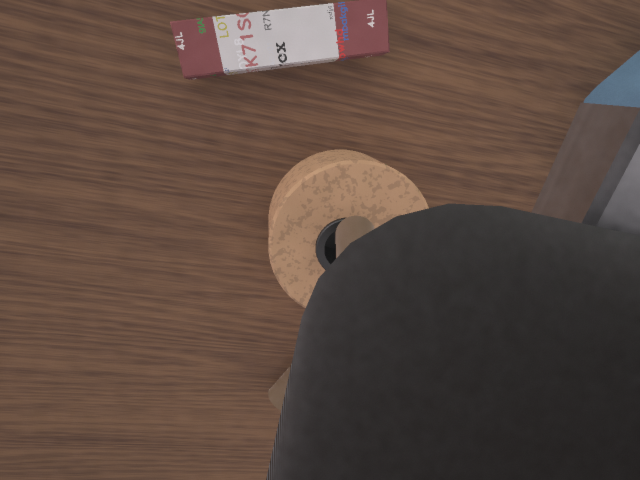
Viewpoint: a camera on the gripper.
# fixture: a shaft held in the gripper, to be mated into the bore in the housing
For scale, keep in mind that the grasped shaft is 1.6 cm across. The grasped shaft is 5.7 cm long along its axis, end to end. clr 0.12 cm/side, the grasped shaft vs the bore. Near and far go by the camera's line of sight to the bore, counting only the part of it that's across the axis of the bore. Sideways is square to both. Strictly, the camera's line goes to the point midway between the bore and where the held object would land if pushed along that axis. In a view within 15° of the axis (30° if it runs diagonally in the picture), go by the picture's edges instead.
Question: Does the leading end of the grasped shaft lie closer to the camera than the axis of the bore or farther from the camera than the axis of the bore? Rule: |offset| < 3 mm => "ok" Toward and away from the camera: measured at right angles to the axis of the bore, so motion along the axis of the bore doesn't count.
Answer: closer
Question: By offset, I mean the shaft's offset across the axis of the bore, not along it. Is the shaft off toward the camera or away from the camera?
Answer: toward the camera
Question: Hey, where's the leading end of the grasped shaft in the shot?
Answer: (355, 234)
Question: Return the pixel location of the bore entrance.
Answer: (346, 248)
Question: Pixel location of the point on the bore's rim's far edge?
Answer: (357, 266)
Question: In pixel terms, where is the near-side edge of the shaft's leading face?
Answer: (345, 218)
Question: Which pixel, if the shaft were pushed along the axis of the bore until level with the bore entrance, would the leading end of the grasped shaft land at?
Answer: (354, 232)
